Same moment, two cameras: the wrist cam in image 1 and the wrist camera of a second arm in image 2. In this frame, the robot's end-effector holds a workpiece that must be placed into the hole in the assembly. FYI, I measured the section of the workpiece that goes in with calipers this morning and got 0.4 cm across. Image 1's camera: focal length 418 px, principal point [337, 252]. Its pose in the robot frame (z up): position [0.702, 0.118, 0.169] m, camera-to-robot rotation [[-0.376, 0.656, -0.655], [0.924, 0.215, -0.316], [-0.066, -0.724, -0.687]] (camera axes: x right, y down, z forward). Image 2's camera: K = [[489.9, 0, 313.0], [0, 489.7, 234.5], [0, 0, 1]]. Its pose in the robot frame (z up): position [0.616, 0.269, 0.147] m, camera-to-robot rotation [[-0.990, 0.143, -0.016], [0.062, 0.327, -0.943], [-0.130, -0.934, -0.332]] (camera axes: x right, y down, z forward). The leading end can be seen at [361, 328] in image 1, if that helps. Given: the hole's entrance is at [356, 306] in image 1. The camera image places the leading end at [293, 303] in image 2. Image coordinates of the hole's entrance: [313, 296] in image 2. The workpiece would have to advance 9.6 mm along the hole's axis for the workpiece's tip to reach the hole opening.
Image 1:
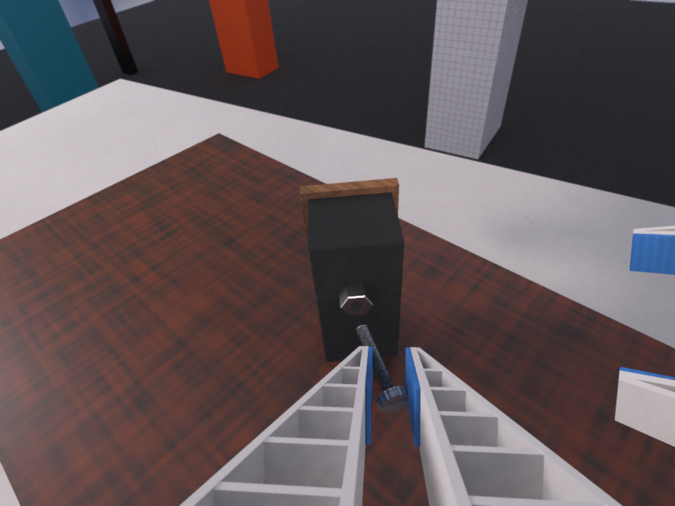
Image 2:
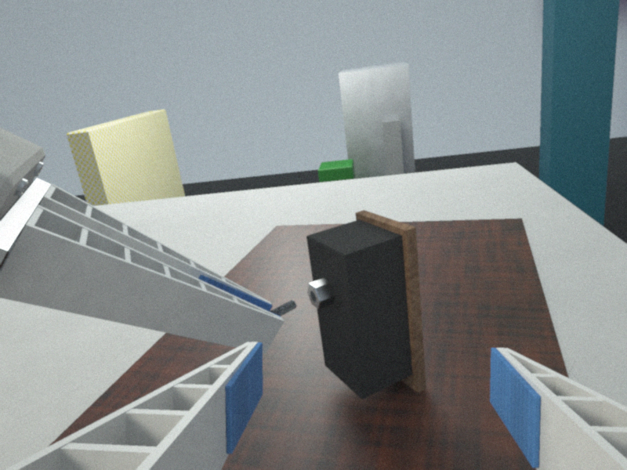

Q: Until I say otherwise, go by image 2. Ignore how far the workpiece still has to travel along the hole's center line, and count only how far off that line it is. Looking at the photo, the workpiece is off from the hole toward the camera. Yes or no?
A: Yes
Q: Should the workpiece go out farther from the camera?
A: Yes
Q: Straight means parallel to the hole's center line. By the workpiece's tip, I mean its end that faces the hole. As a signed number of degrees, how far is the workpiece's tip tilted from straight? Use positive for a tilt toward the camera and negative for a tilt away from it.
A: -12°
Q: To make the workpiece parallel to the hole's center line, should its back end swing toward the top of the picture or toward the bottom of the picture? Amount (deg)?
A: up, 7°
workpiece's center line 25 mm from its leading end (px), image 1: [391, 394]
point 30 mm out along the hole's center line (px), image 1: [366, 385]
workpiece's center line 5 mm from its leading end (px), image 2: [284, 308]
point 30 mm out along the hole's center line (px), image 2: [247, 321]
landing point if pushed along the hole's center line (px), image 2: [313, 296]
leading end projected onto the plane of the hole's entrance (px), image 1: [359, 305]
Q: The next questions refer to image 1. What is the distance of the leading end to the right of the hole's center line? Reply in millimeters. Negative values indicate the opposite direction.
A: 0.8
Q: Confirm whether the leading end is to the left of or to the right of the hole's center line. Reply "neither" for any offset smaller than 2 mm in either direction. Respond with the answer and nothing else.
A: neither
